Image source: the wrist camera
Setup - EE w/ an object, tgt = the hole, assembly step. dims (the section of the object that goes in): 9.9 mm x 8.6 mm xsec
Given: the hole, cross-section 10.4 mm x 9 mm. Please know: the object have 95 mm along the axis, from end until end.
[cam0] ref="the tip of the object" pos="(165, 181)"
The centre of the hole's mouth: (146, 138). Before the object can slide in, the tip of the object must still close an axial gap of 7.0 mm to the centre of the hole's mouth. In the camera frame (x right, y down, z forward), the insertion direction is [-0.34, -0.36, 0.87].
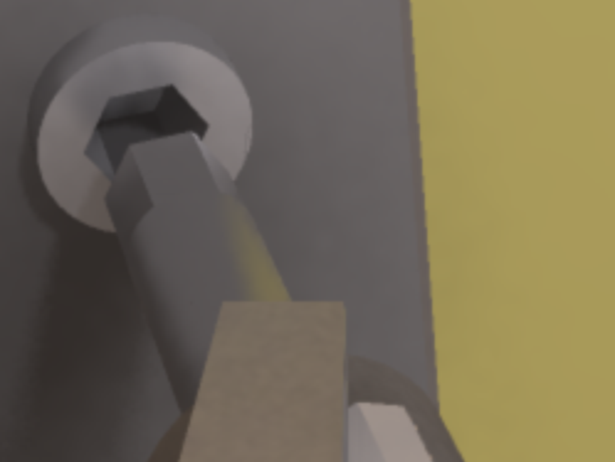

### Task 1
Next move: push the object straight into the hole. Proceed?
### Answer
Yes. It's lined up and straight, so guide it straight in.
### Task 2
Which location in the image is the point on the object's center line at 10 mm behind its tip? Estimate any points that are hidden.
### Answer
(192, 248)
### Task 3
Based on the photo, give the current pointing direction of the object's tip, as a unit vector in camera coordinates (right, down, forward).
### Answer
[-0.34, -0.36, 0.87]
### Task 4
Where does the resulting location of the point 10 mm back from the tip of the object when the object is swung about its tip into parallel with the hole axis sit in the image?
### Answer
(192, 248)
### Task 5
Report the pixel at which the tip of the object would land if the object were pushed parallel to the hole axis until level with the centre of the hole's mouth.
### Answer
(147, 138)
